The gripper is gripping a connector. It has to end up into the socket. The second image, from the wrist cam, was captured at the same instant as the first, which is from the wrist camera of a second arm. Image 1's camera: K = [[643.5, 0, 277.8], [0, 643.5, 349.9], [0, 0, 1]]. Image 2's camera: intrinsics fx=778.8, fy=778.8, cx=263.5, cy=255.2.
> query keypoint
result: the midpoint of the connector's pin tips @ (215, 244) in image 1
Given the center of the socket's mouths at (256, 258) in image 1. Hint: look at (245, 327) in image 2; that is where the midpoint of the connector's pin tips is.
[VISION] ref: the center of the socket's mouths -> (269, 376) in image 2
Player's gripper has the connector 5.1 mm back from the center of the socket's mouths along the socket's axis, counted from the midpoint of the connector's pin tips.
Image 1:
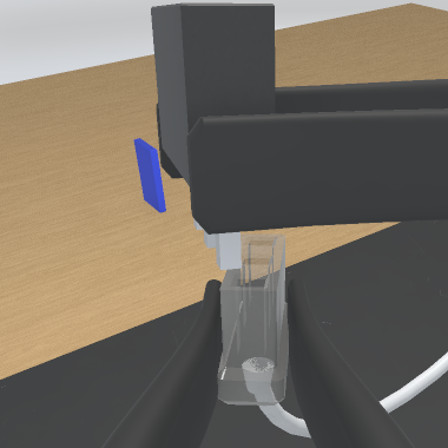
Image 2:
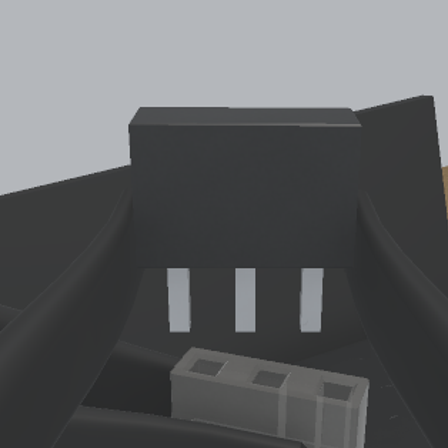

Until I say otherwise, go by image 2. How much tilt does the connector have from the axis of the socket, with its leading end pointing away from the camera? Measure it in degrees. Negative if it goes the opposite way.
0
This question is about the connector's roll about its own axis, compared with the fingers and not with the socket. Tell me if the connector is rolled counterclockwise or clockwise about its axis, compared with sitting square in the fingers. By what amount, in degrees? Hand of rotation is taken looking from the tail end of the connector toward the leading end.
0°
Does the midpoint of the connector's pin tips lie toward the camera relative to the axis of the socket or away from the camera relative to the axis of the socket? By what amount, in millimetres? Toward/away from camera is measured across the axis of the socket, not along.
8.8 mm away
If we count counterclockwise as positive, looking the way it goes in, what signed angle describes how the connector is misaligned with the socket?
19°
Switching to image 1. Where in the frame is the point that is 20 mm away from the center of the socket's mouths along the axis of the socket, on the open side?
(254, 156)
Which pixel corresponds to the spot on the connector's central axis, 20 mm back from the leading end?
(210, 133)
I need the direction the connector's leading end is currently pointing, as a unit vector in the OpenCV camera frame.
[0.00, 0.89, 0.46]
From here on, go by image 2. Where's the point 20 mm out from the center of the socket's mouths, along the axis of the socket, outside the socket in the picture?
(271, 272)
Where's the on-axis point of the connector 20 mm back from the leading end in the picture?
(245, 225)
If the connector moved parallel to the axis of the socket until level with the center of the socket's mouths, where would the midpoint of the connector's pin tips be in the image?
(245, 351)
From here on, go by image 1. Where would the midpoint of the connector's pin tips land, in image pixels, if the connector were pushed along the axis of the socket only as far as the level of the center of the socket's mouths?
(216, 270)
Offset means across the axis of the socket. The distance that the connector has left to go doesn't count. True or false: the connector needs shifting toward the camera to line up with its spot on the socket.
False
